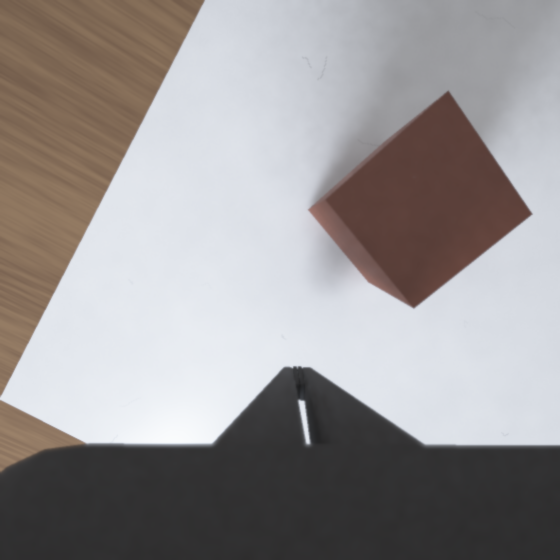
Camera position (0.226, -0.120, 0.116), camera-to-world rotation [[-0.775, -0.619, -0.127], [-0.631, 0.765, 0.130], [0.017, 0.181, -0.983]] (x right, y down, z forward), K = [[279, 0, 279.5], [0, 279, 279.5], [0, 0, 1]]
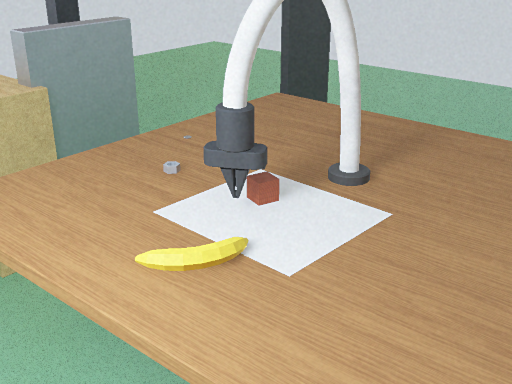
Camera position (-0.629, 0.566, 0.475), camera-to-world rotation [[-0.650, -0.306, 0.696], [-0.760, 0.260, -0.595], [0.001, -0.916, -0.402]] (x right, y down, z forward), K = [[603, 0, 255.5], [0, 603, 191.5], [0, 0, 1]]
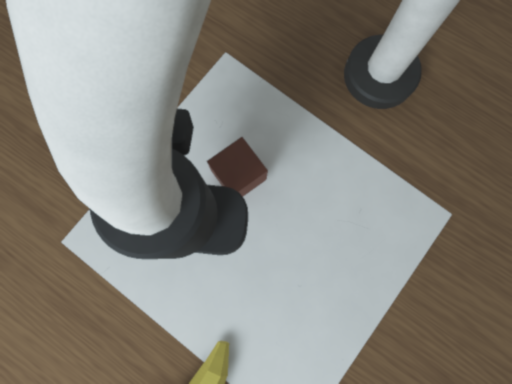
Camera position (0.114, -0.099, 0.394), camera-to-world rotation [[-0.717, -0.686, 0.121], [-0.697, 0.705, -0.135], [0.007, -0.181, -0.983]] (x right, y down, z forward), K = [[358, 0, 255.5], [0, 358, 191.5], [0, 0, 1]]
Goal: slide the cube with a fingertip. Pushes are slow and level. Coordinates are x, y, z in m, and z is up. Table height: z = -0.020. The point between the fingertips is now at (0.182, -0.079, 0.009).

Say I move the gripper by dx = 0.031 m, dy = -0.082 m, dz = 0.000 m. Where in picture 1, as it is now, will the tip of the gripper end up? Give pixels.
(376, 162)

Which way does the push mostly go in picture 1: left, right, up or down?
up

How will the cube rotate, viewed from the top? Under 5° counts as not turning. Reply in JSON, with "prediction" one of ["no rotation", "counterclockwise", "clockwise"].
{"prediction": "clockwise"}
